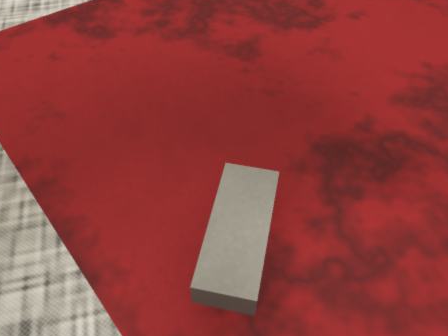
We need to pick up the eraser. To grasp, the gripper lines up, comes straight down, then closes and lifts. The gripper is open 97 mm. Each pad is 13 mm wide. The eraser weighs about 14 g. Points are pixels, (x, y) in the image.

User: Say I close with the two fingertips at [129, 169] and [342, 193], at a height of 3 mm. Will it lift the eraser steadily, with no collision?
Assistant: Yes.
